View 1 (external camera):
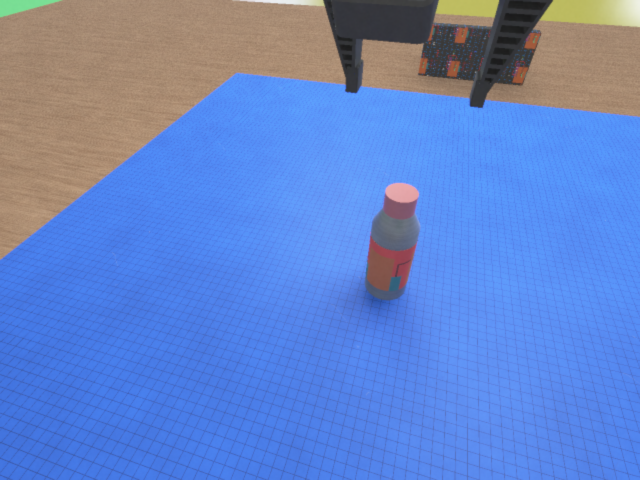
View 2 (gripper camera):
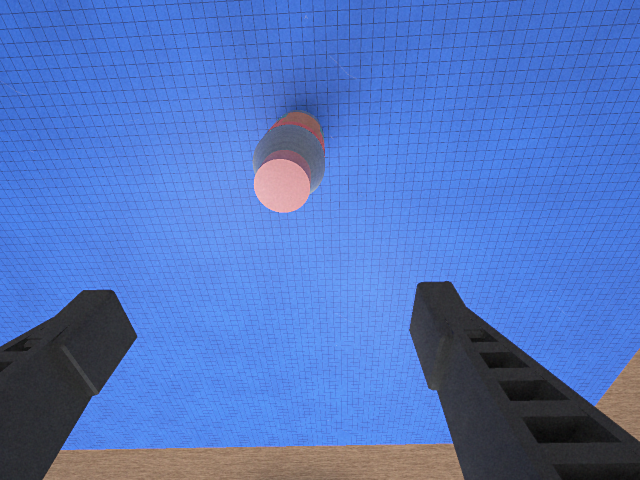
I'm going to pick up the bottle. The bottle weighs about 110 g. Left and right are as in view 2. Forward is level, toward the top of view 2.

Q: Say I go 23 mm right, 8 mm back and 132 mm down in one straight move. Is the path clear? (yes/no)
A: no
